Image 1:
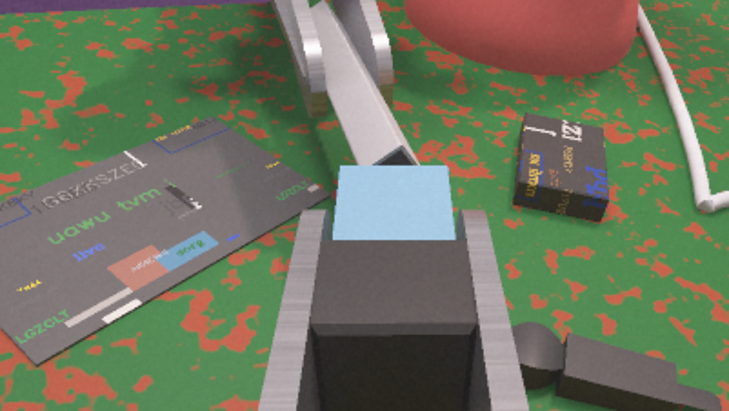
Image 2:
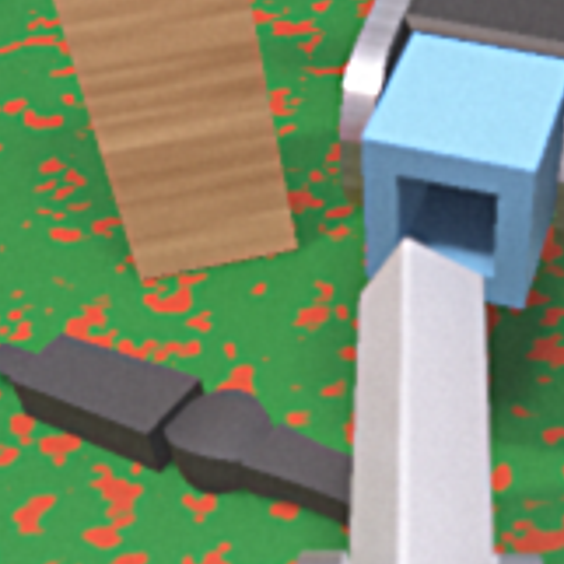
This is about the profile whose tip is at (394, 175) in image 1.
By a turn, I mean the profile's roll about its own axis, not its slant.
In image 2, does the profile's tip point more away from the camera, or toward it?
Away
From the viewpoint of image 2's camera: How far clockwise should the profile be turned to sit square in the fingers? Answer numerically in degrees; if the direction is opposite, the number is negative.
-32
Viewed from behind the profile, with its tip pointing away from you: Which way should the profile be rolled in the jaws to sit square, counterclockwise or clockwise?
Counterclockwise
